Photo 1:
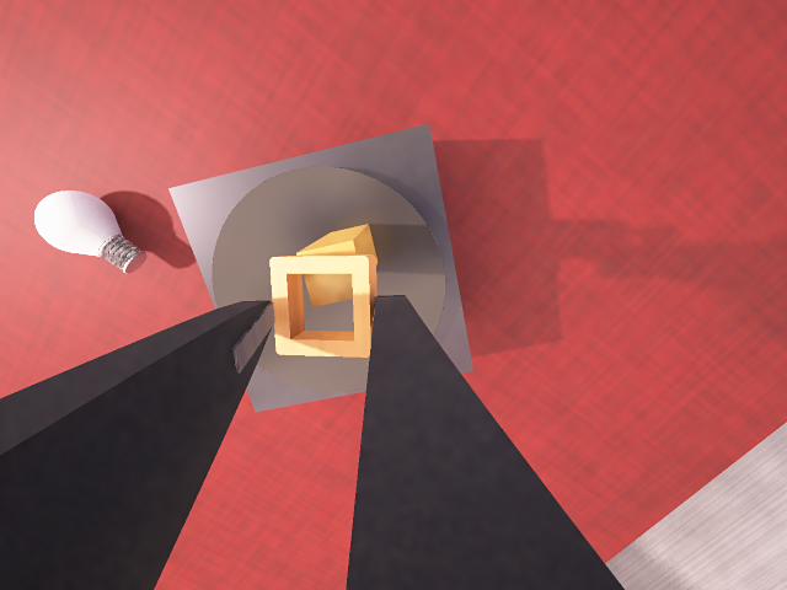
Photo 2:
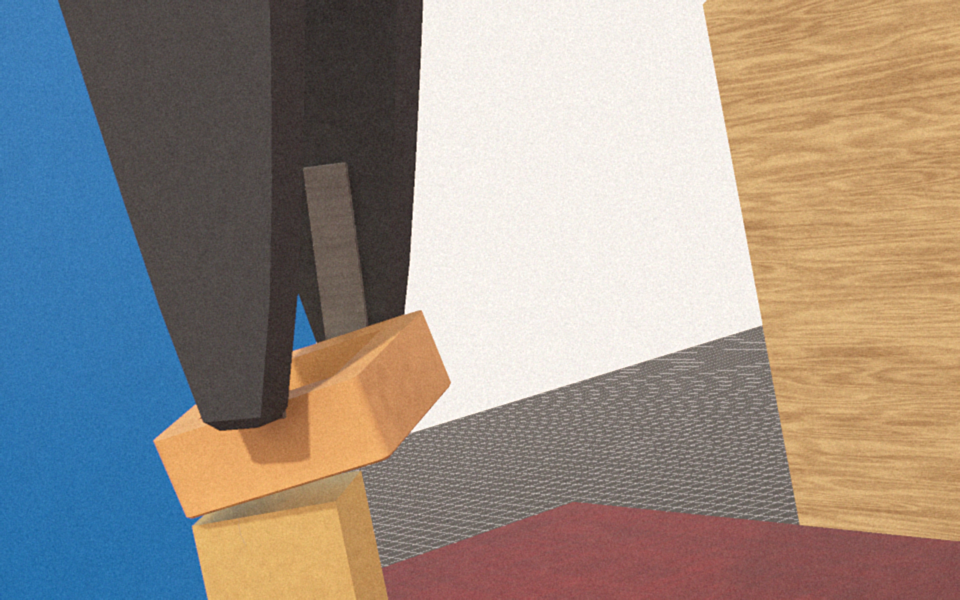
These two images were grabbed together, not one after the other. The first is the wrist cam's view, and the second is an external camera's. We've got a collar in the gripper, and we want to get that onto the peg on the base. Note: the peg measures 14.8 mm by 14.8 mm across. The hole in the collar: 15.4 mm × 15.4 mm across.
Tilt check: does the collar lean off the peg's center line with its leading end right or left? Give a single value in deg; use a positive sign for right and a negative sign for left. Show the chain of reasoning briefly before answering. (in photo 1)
Leading end at (332, 301)
10 mm back along its center line: (318, 308)
If it were straight, that would be at (324, 314)
The difference has a component of 6.0 px left
At about 4.46 px/mm, that's 6.0 / 4.46 = 1.3 mm
Its tail end leans asin(1.3 / 10) = 7° that way, so its leading end points right
So: 7
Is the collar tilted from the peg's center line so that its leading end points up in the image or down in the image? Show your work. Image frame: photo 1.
Leading end at (332, 301)
10 mm back along its center line: (318, 308)
If it were straight, that would be at (324, 314)
The difference has a component of 5.9 px up in the image
At about 4.24 px/mm, that's 5.9 / 4.24 = 1.4 mm
Its tail end leans asin(1.4 / 10) = 8° that way, so its leading end points down in the image
So: Down
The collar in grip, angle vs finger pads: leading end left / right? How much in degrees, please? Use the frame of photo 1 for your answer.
Right, 10°
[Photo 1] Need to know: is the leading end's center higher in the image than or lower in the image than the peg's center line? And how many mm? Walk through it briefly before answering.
Leading end at (332, 301), peg at (332, 274)
Gap along the axis ≈ 4.1 mm
Pushed straight on, it lands at (335, 296)
Its miss has a component of 21.7 px down in the image
Scale that way ≈ 3.72 px/mm
Offset = 21.7 / 3.72 = 5.8 mm
So: Lower, 5.8 mm
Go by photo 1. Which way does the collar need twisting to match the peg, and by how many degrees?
Counterclockwise, 11°
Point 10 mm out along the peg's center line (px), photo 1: (324, 284)
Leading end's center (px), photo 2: (323, 450)
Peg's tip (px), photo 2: (279, 497)
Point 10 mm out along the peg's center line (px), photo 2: (258, 402)
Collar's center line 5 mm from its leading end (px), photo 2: (305, 405)
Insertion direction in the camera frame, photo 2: [0.20, 0.98, 0.10]
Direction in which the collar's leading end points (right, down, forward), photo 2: [0.37, 0.91, 0.18]
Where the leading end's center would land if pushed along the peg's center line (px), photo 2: (332, 489)
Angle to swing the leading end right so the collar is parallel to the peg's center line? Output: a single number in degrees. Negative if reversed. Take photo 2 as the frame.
-11
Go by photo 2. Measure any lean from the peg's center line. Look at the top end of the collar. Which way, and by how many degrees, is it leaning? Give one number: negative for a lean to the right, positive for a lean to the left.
+11°
